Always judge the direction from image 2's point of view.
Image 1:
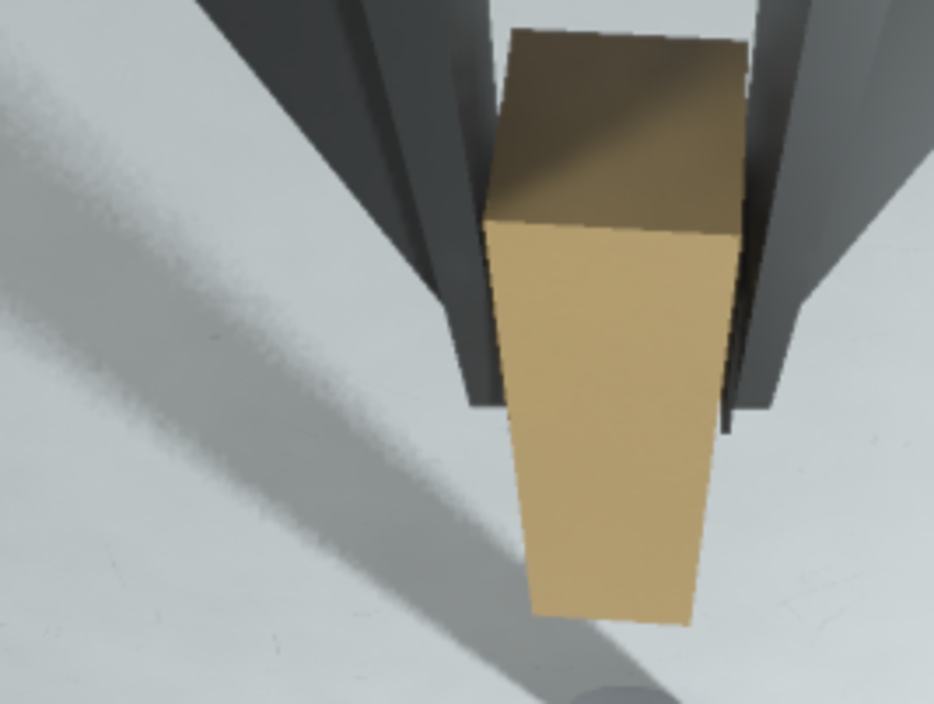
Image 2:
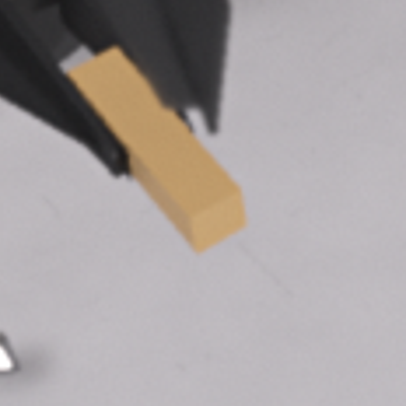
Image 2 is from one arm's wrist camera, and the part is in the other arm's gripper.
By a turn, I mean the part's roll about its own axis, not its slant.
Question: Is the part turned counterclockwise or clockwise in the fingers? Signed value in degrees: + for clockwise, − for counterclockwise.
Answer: -4
